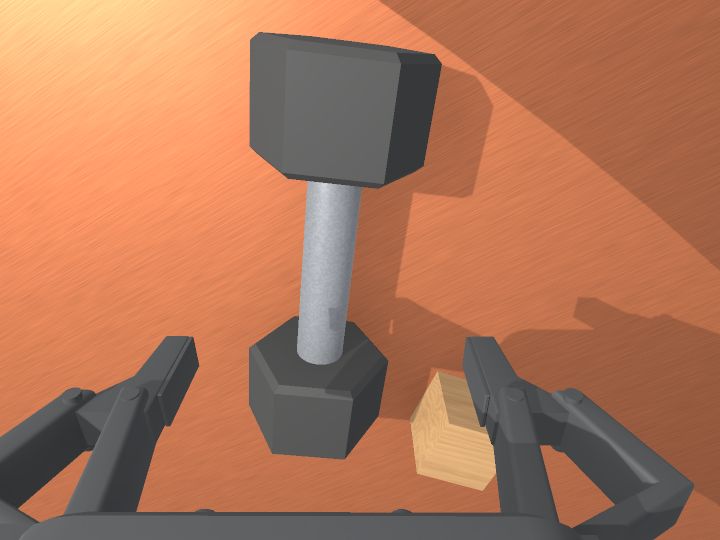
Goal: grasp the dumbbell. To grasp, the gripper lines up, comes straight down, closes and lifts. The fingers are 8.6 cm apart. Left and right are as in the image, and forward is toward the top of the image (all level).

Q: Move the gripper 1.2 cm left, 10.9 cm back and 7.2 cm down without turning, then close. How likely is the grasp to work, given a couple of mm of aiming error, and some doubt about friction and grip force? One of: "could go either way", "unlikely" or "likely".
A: unlikely

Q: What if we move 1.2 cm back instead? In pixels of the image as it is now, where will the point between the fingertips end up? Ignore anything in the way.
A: (331, 380)
